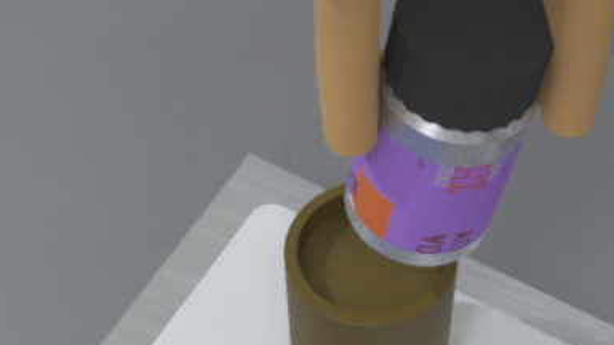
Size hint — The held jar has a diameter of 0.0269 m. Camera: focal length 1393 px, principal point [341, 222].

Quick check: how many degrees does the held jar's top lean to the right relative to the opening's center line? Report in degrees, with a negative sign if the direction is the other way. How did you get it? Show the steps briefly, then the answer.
Lower end at [415, 210]
50 mm back along its center line: [475, 24]
If it were straight, that would be at [428, 25]
The difference has a component of 47.6 px to the right
At about 6.49 px/mm, that's 47.6 / 6.49 = 7.3 mm
Its top leans asin(7.3 / 50) = 8° that way, so its lower end points to the left
Final answer: +8
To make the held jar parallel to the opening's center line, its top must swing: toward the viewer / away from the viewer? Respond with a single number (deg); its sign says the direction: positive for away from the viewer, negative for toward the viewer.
-1
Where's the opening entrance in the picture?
[371, 249]
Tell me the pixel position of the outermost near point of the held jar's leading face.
[414, 262]
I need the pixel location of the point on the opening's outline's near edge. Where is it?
[367, 313]
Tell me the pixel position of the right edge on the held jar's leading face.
[476, 218]
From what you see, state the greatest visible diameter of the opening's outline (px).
149 px
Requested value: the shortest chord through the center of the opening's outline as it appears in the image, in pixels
124 px
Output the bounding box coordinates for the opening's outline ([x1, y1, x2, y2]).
[297, 189, 445, 313]
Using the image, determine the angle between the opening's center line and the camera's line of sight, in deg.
33°
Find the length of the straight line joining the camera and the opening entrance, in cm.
26.6 cm
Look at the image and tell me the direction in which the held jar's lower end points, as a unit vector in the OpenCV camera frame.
[-0.14, 0.57, 0.81]
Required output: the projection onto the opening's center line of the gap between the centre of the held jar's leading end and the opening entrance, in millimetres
12.5 mm
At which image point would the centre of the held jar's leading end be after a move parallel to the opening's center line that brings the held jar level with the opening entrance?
[413, 248]
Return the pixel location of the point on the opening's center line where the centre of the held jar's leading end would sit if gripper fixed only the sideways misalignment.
[371, 212]
